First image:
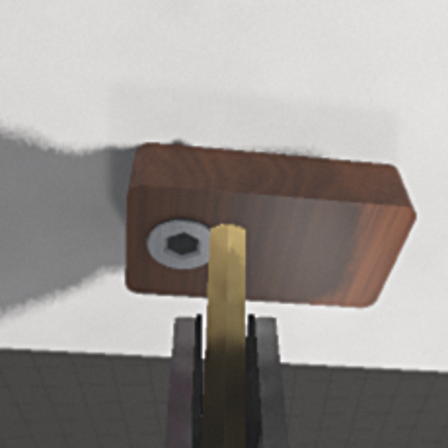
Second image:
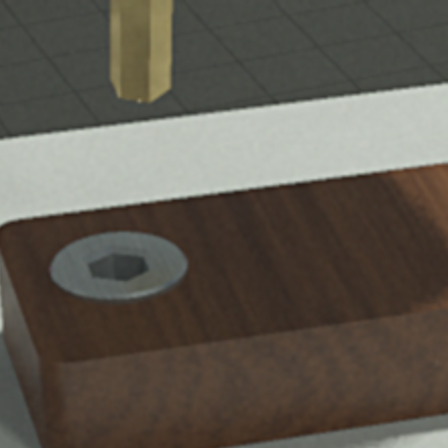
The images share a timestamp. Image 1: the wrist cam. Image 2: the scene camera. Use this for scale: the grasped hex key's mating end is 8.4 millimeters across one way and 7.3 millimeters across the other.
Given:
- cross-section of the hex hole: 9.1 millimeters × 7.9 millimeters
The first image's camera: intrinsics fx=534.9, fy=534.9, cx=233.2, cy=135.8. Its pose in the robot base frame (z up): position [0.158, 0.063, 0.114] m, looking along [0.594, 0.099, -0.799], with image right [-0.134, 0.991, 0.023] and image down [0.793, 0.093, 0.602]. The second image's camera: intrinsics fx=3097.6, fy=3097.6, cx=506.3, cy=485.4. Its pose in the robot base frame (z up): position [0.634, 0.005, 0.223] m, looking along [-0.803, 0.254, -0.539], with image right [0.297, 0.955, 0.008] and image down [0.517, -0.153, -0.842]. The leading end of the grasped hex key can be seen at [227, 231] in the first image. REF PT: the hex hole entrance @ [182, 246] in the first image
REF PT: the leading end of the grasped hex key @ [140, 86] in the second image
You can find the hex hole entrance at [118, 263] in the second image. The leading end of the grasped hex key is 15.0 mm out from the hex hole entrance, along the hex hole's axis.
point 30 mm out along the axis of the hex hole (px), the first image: [175, 354]
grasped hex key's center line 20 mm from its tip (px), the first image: [225, 328]
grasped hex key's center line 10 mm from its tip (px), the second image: [140, 31]
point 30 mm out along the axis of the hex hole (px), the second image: [104, 60]
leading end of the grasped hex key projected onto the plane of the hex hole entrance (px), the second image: [146, 181]
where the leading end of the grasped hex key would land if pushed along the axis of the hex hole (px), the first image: [226, 183]
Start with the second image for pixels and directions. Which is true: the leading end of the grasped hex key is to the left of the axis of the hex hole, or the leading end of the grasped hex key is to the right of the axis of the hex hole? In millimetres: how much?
5 mm right
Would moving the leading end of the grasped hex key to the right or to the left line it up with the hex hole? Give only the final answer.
left
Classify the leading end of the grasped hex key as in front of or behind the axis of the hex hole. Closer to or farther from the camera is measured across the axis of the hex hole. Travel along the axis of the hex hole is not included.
behind
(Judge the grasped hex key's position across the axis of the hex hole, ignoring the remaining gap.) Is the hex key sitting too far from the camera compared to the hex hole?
Yes
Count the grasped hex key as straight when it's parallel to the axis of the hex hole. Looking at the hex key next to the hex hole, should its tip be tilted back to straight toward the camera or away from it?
Its tip should be tilted back toward the camera.
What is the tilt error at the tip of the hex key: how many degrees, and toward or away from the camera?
16° away from the camera
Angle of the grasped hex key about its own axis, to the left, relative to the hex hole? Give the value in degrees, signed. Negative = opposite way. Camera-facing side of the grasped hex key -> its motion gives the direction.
-6
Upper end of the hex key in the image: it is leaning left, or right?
right
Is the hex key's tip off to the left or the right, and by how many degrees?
The left, 3°
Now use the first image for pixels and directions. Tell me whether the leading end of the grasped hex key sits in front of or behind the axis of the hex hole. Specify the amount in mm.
22 mm in front
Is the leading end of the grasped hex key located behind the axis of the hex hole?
no
